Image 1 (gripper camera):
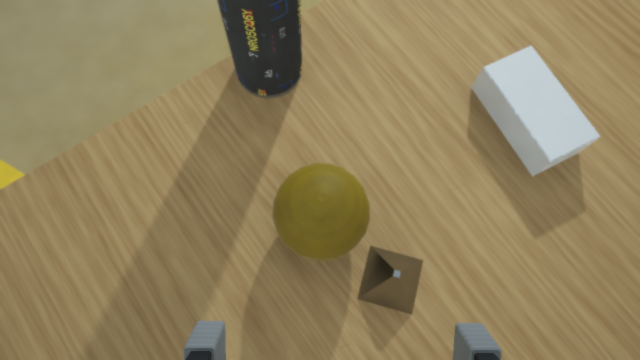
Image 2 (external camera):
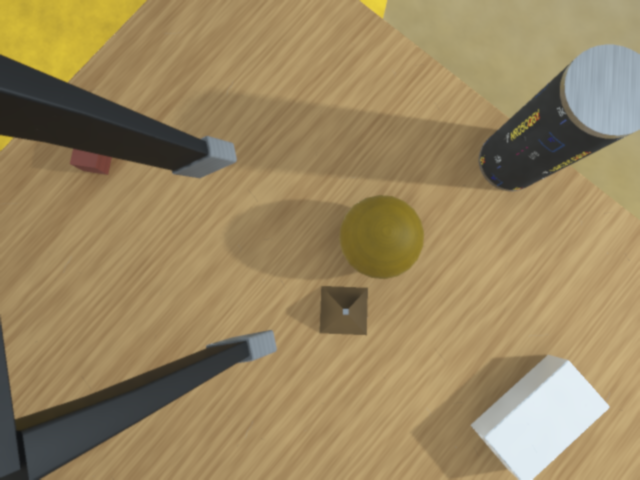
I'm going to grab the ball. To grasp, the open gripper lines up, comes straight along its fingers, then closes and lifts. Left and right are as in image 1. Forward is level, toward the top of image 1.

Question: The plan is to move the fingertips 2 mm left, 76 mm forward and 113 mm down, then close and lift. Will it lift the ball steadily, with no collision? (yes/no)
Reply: no

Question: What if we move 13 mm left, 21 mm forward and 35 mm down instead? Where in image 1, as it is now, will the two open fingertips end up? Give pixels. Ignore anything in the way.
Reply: (212, 301) and (393, 302)

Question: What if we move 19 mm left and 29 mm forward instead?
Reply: (176, 268) and (391, 271)
